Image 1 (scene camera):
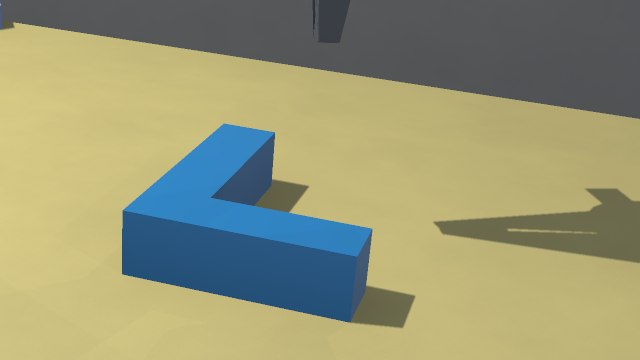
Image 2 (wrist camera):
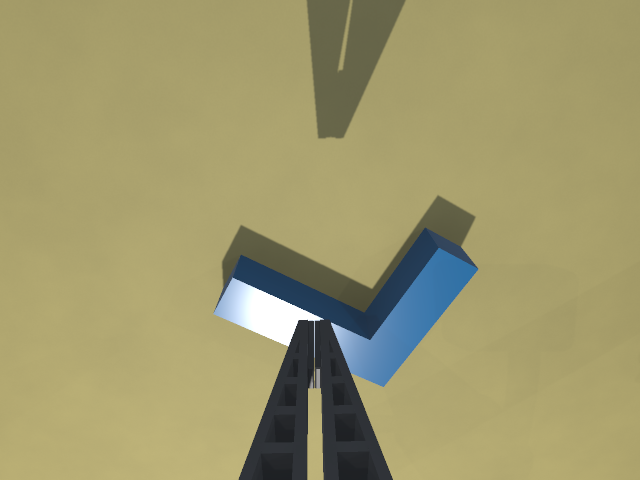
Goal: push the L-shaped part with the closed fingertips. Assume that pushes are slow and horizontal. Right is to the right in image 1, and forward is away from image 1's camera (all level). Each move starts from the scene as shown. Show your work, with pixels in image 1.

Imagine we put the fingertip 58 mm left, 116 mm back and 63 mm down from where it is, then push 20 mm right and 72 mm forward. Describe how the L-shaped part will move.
Center of mass: (230, 217)
Path: (139, 295) to (217, 211)
Looking along the push, its line passes 1 mm left of the center of mass.
That leaves almost no lever to turn it.
Answer: It slides along with almost no turn.

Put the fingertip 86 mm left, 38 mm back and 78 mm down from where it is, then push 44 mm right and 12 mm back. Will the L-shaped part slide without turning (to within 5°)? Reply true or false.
Center of mass: (230, 217)
Path: (101, 230) to (205, 251)
Looking along the push, its line passes 20 mm right of the center of mass.
Pushing on the right turns it counterclockwise.
Answer: false

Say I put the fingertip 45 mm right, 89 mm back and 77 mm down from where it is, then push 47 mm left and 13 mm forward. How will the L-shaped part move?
Center of mass: (230, 217)
Path: (430, 312) to (304, 286)
Looking along the push, its line passes 35 mm left of the center of mass.
Pushing on the left turns it clockwise.
Answer: It slides, and turns clockwise by about 10° (seen from above).

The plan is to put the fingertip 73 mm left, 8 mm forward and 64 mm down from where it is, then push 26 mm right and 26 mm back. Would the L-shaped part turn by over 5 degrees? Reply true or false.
Center of mass: (230, 217)
Path: (149, 160) to (202, 187)
The line of the push goes through the center of mass.
That leaves almost no lever to turn it.
Answer: false

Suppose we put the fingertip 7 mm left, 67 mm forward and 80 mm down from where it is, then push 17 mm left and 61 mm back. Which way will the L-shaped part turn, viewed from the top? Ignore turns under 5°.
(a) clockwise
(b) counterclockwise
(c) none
Center of mass: (230, 217)
Path: (298, 157) to (258, 203)
The line of the push goes through the center of mass.
That leaves almost no lever to turn it.
Answer: c

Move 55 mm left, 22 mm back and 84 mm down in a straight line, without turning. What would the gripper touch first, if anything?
Path of the gripper's tip: (325, 38) to (180, 231)
Height above the table: 85 mm to 2 mm
After 71 mm, a finger hits the L-shaped part at (234, 174).
Answer: The L-shaped part
